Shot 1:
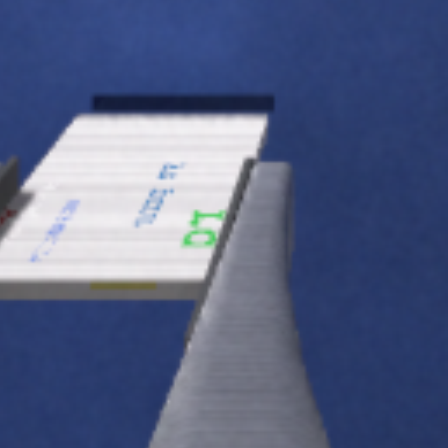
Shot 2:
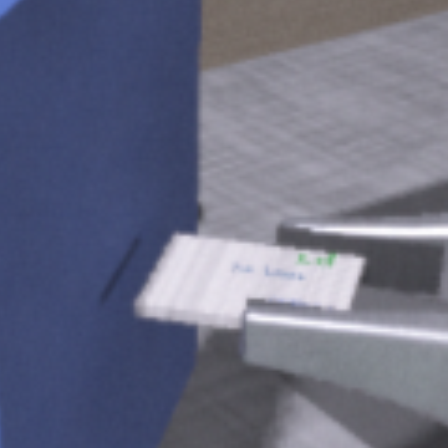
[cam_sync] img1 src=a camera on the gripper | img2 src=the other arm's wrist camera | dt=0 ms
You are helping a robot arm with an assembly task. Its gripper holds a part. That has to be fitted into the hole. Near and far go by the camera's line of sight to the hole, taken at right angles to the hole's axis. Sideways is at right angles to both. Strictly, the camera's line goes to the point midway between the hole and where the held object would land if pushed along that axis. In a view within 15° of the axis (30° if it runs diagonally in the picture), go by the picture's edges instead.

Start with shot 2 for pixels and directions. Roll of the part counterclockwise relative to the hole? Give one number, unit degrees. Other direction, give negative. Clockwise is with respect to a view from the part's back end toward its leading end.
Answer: 0
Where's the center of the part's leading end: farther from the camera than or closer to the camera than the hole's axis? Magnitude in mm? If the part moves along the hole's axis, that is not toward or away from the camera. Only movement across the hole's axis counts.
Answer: 0.0 mm
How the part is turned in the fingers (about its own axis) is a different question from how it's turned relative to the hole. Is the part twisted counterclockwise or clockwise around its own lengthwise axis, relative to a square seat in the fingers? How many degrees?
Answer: 0°
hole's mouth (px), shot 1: [183, 103]
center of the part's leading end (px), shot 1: [173, 123]
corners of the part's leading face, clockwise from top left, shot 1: [78, 115], [267, 115], [267, 131], [78, 131]
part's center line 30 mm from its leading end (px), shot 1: [91, 276]
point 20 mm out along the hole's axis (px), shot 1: [140, 184]
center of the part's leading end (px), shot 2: [155, 272]
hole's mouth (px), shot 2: [121, 268]
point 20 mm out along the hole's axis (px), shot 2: [243, 284]
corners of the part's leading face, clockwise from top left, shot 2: [174, 233], [174, 245], [135, 315], [135, 303]
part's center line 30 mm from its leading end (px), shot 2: [340, 297]
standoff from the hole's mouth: 5.6 mm
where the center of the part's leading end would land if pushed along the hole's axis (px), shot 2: [121, 268]
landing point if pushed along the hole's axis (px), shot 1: [183, 103]
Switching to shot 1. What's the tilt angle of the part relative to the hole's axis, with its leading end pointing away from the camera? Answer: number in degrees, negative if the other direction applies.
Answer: 0
